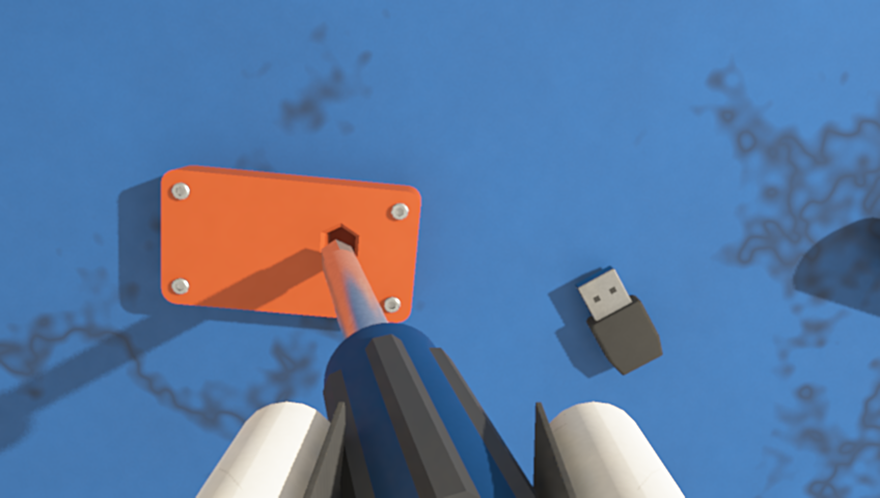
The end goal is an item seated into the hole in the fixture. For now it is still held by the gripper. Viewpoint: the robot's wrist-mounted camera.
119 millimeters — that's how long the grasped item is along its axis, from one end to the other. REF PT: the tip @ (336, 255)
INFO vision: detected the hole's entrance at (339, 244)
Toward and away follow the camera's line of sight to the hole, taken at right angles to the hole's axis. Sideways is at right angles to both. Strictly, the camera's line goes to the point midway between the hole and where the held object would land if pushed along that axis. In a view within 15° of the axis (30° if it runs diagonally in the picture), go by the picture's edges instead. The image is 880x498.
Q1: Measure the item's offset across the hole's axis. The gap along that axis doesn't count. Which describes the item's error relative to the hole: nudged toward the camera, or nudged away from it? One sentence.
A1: It's nudged away from the camera.
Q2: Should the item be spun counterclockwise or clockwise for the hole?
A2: Clockwise
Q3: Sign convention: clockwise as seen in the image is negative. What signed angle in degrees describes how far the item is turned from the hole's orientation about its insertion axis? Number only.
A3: 6
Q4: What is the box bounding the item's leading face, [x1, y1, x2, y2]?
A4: [323, 242, 349, 268]
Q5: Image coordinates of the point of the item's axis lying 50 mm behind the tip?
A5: (365, 330)
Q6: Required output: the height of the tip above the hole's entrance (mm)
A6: 6 mm
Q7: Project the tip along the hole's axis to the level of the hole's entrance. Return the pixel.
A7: (339, 250)
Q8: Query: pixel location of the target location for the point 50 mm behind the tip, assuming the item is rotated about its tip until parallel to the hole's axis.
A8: (298, 318)
